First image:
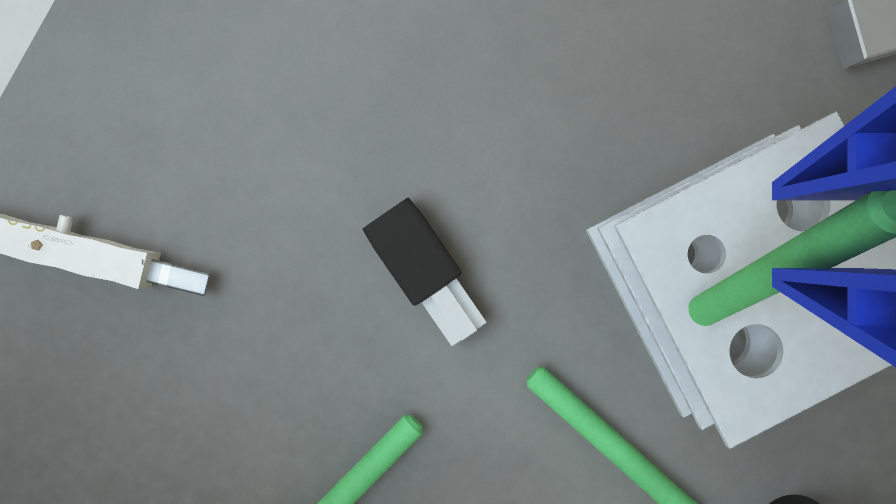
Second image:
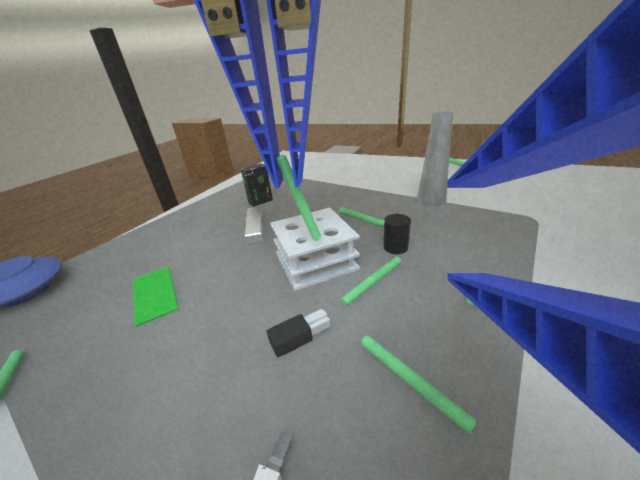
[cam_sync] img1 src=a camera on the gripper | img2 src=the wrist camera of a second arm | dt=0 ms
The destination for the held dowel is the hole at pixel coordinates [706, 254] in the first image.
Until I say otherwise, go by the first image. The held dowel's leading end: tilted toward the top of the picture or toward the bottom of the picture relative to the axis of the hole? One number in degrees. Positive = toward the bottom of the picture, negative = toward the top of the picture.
17.3
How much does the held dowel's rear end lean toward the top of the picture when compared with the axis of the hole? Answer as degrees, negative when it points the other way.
17.3
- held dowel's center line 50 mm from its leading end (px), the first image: [819, 248]
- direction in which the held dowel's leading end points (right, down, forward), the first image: [-0.05, 0.29, 0.95]
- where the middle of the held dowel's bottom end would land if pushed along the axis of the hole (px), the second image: [317, 241]
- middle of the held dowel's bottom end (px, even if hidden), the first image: [701, 311]
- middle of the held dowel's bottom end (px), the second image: [317, 238]
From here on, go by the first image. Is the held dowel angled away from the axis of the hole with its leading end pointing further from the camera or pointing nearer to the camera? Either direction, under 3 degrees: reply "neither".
neither
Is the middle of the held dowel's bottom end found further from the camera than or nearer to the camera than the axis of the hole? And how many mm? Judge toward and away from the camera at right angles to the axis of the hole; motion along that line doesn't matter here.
nearer, 1 mm
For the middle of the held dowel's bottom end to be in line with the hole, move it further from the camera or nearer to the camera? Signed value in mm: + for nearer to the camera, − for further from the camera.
-1
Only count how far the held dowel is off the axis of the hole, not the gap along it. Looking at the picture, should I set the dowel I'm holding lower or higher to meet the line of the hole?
higher
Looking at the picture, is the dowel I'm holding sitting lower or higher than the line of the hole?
lower
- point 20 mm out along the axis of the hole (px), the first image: [742, 254]
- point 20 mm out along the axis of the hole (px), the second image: [298, 218]
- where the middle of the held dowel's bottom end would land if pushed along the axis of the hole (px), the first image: [697, 310]
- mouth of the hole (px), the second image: [301, 240]
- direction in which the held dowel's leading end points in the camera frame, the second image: [0.37, 0.82, 0.43]
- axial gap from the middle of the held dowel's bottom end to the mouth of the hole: 3 mm
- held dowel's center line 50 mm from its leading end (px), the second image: [291, 181]
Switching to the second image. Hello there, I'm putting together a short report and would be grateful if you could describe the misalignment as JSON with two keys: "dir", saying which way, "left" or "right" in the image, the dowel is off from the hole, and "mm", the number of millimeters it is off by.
{"dir": "right", "mm": 13}
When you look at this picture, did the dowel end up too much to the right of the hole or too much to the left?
right
